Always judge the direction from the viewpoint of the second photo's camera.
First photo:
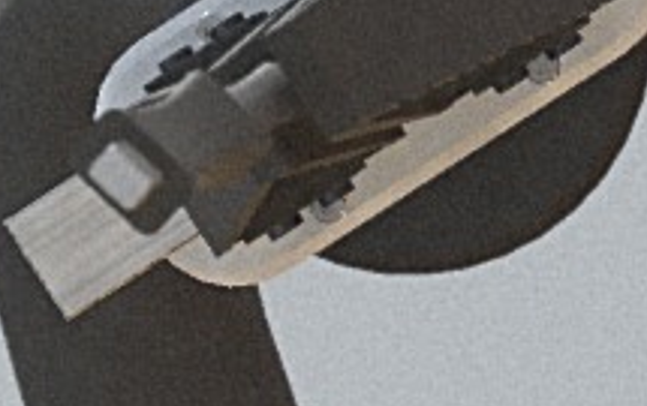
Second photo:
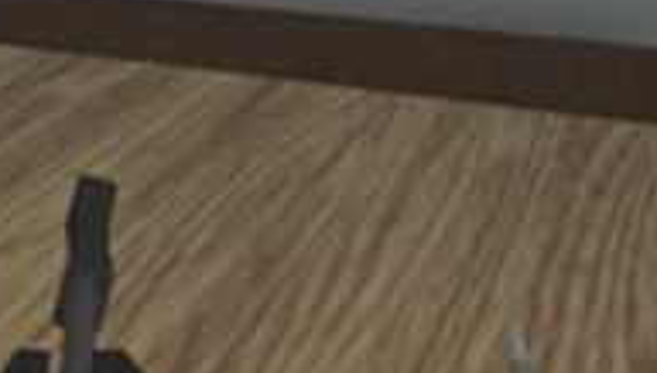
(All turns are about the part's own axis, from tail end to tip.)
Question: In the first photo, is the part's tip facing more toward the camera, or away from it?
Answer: Toward
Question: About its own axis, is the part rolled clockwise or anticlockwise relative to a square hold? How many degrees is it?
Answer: Clockwise, 14°
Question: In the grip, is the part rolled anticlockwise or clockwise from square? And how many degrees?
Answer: Clockwise, 14°
